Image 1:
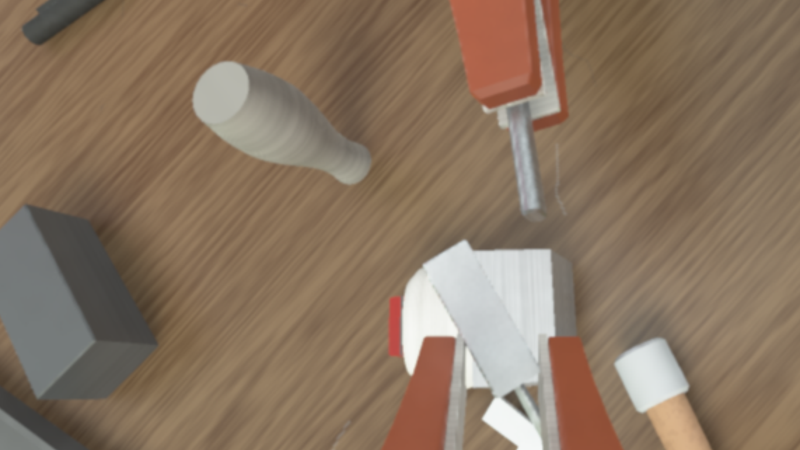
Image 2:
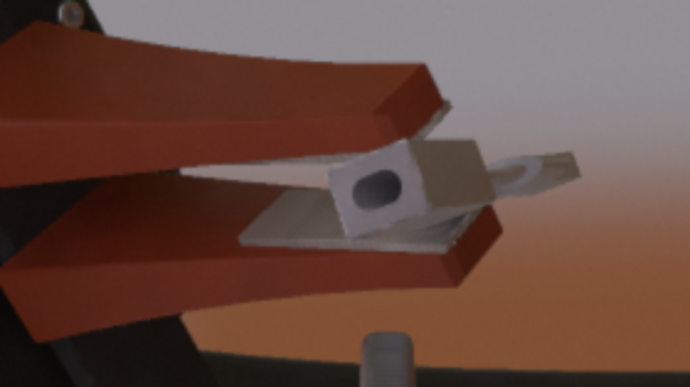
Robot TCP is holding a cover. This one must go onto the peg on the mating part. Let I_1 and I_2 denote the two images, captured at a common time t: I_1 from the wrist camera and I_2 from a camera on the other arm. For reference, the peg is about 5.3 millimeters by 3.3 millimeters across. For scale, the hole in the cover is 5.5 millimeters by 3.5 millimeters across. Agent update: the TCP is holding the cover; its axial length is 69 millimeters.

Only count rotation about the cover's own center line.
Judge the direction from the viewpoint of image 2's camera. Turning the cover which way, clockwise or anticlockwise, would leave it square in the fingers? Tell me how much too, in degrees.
5° clockwise
